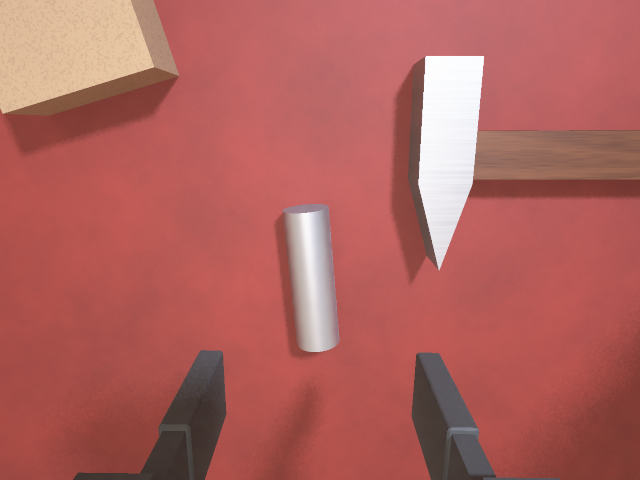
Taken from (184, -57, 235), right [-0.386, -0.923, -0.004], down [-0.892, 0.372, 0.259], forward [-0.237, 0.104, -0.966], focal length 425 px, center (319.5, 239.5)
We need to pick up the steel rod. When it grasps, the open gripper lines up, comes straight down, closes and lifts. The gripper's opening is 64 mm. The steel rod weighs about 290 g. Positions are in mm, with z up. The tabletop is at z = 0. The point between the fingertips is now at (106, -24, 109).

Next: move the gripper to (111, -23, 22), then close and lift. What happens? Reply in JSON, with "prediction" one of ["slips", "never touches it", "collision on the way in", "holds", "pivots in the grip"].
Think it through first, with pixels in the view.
Open fingertips: (255, 281) and (375, 282)
Their height above the table: 22 mm
Way in: clear.
The fingers overlap it by 3 mm from their tips.
They meet a corner or a slope.
That's too steep for friction to hold.
Answer: {"prediction": "slips"}

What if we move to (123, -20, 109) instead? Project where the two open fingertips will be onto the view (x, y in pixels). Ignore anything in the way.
(192, 345) and (385, 347)

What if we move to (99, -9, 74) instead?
(217, 360) and (367, 362)

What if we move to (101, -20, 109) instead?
(219, 399) and (406, 401)

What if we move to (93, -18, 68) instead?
(246, 358) and (391, 359)

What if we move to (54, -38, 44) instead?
(321, 382) and (446, 384)

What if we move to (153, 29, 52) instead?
(102, 266) and (242, 267)

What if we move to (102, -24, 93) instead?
(239, 367) and (408, 369)

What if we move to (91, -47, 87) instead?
(305, 362) and (469, 364)
